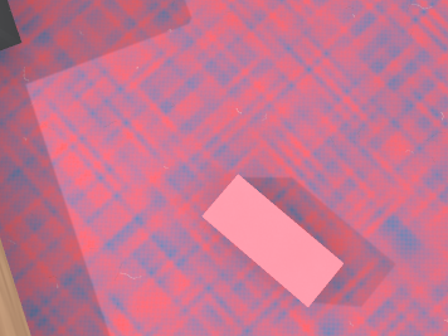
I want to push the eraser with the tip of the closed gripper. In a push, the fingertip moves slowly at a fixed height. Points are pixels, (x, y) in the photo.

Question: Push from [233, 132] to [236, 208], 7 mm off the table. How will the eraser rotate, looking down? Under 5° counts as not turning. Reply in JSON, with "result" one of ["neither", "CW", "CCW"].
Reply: {"result": "CCW"}

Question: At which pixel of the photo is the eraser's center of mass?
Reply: [273, 239]
